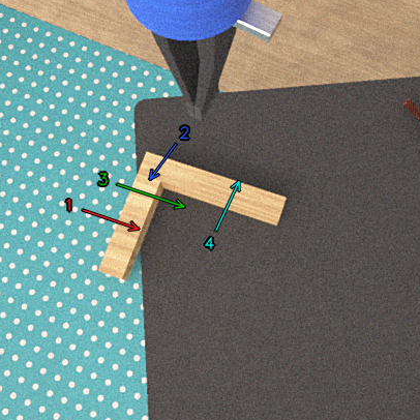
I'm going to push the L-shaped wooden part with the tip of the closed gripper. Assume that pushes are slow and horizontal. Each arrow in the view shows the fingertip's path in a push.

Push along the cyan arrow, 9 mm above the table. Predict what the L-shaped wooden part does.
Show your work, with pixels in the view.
The push goes from [216, 230] to [238, 181].
In the view, it goes mostly up.
The center of mass is at [179, 204].
The push's line passes right of the center of mass.
Pushing up, right of the center of mass, turns it counterclockwise.
Answer: It slides, and turns counterclockwise by about 25° (seen from above).
